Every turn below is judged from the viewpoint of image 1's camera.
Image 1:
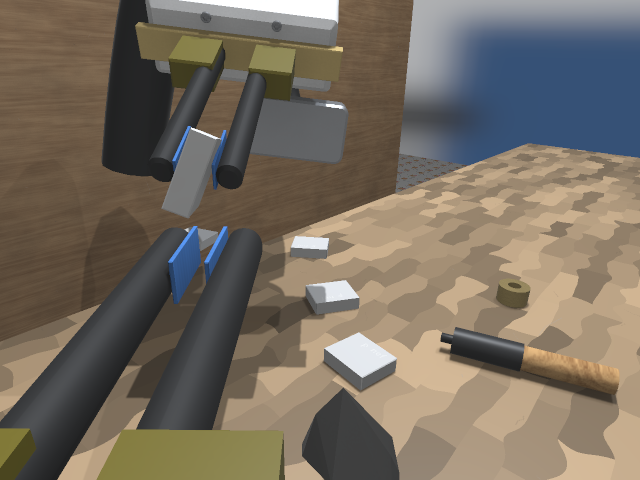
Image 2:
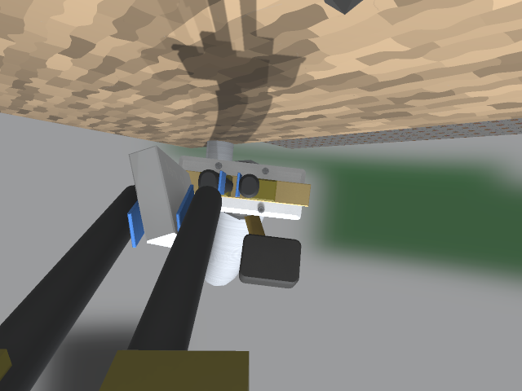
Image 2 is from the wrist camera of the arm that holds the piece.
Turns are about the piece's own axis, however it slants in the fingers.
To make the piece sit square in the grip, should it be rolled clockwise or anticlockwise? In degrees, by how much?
16° anticlockwise

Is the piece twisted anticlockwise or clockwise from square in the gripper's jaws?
clockwise
